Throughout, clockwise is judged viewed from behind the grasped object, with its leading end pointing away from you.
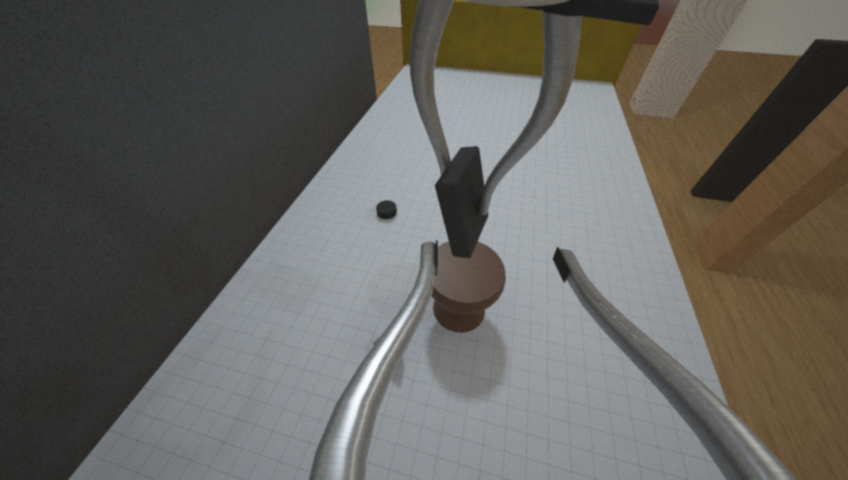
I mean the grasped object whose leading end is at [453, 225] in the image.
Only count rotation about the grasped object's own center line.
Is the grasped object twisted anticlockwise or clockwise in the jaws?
clockwise
